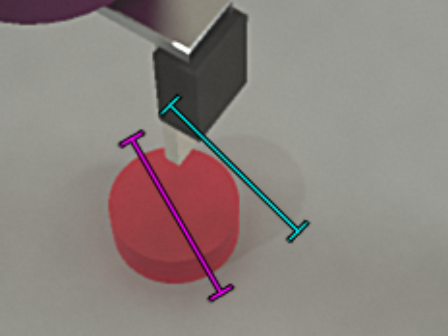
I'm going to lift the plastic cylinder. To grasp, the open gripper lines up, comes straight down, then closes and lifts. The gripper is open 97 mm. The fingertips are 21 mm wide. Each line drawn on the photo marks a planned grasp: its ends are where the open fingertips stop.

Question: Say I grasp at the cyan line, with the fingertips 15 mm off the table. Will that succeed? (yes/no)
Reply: no
